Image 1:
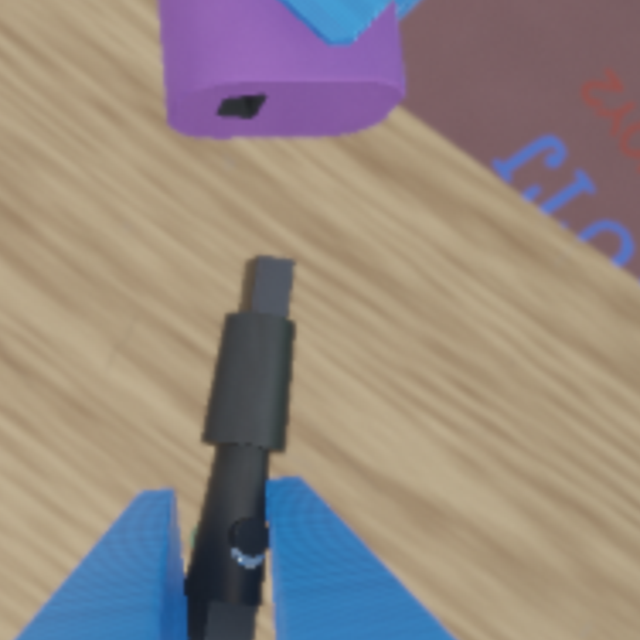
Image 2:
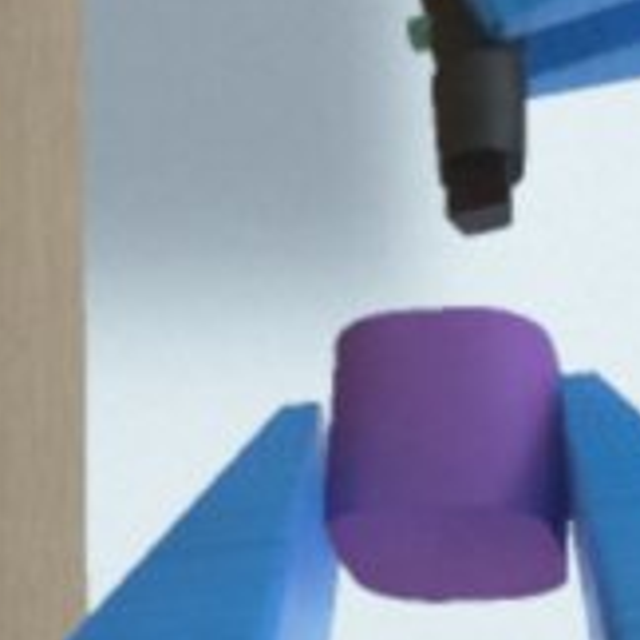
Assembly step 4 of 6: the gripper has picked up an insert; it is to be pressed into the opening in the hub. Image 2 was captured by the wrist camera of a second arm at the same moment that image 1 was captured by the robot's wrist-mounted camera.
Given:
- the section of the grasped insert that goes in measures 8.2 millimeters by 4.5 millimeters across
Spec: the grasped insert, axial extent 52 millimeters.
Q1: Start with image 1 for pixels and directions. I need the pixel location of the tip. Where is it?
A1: (268, 260)
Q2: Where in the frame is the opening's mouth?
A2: (240, 106)
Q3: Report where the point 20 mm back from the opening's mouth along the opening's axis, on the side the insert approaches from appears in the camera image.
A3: (254, 262)
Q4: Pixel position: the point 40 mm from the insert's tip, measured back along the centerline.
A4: (222, 592)
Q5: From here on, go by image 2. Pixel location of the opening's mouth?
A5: (483, 389)
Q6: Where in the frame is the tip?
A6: (483, 221)
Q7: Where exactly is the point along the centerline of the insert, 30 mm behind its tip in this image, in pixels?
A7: (478, 41)
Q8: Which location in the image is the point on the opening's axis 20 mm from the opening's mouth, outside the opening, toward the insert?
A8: (487, 227)
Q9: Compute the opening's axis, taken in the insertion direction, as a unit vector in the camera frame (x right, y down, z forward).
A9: [0.00, 0.86, -0.51]
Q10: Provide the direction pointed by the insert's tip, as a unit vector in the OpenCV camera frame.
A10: [0.05, 0.73, -0.68]
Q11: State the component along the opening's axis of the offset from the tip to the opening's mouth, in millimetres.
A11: 19.9 mm
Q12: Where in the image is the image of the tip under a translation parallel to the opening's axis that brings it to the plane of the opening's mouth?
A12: (479, 382)
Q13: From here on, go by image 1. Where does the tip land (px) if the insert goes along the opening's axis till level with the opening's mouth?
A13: (254, 107)
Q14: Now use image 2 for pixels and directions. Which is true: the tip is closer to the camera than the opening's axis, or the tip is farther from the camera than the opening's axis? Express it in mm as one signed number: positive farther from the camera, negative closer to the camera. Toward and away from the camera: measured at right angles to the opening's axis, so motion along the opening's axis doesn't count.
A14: -1.8
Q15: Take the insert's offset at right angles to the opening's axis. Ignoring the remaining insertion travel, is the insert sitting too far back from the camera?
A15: No.
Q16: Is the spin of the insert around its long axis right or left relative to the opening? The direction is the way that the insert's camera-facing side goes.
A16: left
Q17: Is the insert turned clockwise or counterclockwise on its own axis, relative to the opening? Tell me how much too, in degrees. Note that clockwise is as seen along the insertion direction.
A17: clockwise, 8°
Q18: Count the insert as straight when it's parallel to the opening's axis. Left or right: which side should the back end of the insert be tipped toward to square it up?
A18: Right
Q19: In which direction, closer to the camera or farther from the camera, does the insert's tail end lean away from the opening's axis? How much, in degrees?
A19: farther, 13°
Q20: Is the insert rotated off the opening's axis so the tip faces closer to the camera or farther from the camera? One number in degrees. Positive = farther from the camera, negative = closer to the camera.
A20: -13
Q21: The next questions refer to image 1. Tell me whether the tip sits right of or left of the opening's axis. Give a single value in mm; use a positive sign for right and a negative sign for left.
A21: +1.8
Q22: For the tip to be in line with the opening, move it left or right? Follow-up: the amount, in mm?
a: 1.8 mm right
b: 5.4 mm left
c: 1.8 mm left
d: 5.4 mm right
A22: c
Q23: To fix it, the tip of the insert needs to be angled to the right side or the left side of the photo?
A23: It needs to be angled to the left side.
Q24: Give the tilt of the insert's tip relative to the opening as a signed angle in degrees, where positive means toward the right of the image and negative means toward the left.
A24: +13°
